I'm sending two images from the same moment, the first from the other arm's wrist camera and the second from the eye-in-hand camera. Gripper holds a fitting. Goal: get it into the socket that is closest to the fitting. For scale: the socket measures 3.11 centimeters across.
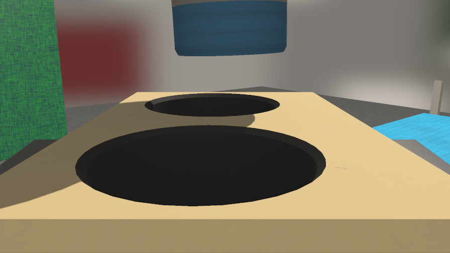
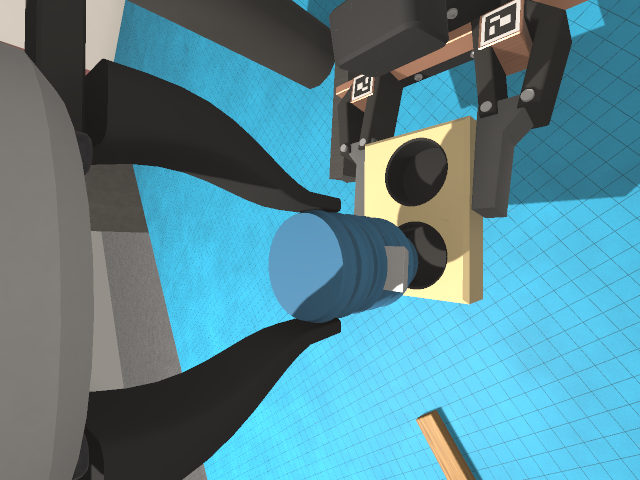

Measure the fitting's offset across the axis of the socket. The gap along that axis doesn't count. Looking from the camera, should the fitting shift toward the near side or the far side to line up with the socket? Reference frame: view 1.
Near side
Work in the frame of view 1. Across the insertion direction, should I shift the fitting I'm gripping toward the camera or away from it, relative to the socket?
I should shift it toward the camera.
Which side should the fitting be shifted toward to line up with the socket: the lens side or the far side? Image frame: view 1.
the lens side
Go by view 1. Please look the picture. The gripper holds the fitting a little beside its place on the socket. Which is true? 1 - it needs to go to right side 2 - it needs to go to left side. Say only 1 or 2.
2
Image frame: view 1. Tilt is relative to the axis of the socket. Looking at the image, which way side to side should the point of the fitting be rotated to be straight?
Left
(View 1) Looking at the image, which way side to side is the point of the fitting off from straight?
Right
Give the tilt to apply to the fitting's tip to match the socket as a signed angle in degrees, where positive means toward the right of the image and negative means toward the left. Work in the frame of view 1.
-2°
